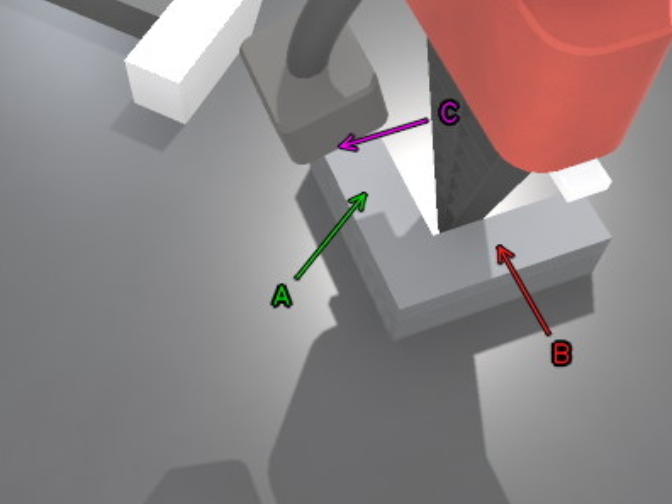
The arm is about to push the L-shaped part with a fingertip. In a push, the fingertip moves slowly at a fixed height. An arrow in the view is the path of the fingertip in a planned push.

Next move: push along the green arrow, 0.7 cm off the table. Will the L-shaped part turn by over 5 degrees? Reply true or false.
true

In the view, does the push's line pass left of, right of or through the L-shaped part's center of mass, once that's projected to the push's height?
Left of it

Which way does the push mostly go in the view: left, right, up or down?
up

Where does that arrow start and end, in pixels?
From (296, 277) to (364, 194)
